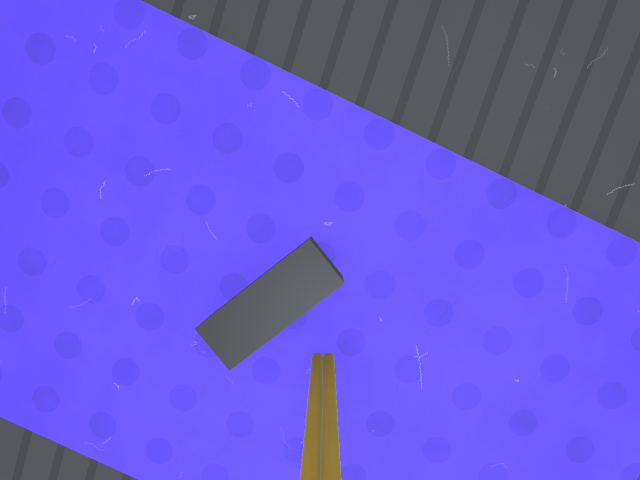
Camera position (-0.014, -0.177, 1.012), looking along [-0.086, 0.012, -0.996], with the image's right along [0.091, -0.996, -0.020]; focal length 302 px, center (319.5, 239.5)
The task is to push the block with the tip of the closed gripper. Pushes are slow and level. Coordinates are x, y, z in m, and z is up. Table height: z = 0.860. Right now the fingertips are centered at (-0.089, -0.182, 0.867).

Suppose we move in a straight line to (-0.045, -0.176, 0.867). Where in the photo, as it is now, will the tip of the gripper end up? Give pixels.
(319, 276)

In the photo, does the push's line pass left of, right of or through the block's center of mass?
Right of it

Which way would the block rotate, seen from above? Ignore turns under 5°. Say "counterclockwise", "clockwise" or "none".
counterclockwise
